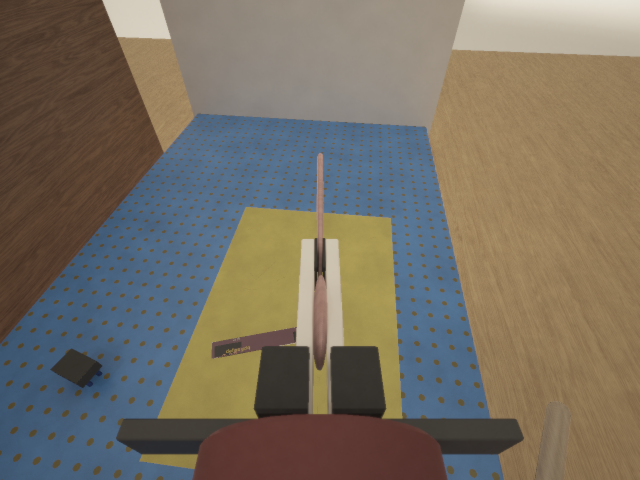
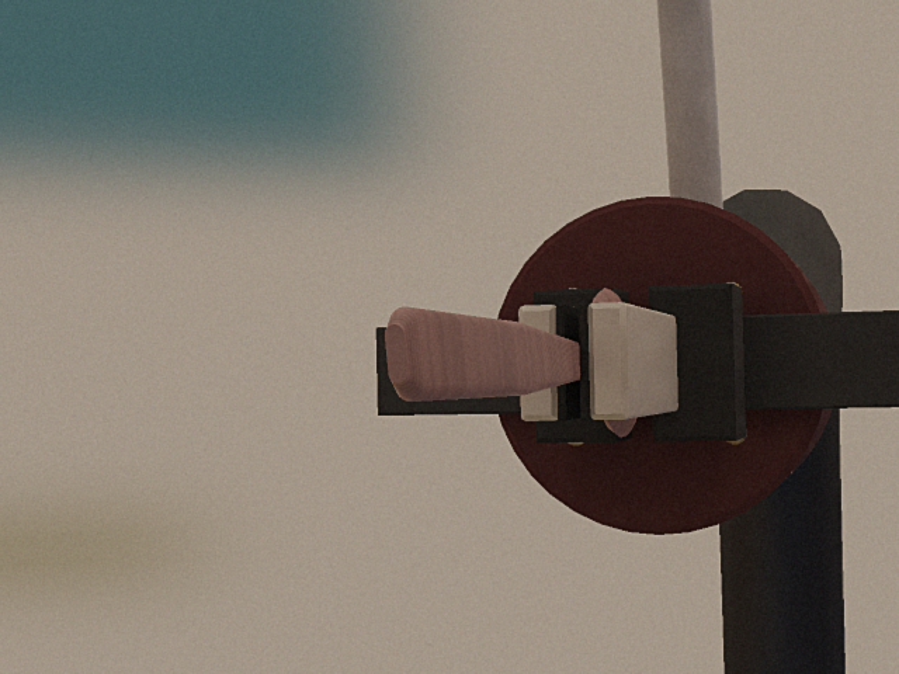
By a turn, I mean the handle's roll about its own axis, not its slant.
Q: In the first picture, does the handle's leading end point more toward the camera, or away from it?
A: away

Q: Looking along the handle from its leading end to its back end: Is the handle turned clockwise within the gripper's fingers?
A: no
